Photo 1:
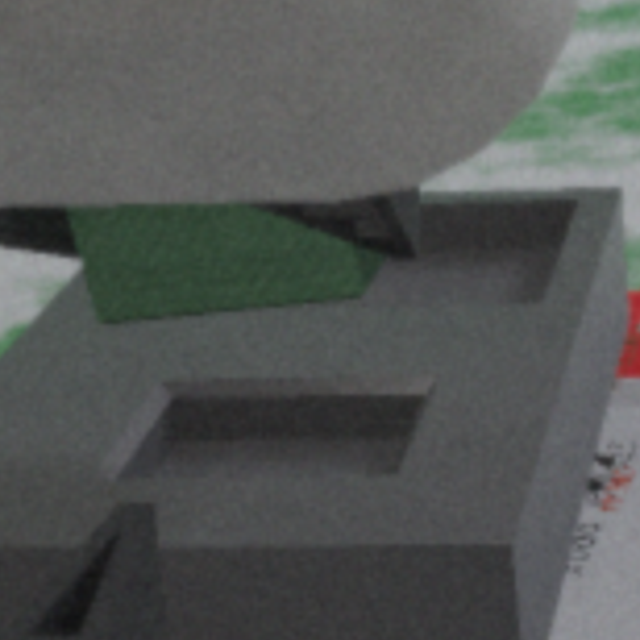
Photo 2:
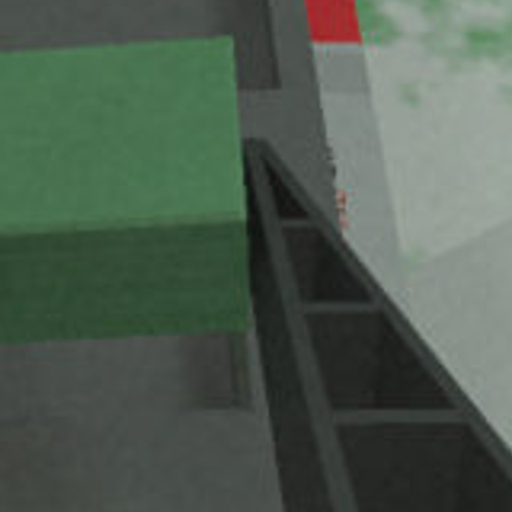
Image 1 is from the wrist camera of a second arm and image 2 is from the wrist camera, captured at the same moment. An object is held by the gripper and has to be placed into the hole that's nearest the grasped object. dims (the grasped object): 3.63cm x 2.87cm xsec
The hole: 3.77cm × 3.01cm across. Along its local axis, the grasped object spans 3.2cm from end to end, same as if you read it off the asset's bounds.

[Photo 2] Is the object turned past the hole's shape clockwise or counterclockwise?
clockwise
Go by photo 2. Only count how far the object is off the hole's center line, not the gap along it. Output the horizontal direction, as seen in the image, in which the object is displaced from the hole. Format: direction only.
right
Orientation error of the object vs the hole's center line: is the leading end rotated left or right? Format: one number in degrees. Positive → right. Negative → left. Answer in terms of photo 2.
5
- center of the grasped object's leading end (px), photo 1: (260,274)
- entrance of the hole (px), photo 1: (271,425)
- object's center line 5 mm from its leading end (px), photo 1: (251,239)
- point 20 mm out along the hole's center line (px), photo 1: (253,289)
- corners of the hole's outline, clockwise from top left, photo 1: (169,385), (424,380), (384,469), (108,472)
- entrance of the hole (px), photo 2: (114,321)
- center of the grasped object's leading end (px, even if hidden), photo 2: (121,251)
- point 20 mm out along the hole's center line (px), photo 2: (113,259)
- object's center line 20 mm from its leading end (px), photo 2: (107,179)
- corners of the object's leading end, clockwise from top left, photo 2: (8,182), (233,167), (244,327), (2,341)
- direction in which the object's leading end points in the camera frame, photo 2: [0.09, 0.55, 0.83]
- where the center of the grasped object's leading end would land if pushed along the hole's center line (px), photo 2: (121,321)
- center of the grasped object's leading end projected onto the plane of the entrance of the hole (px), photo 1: (280,425)
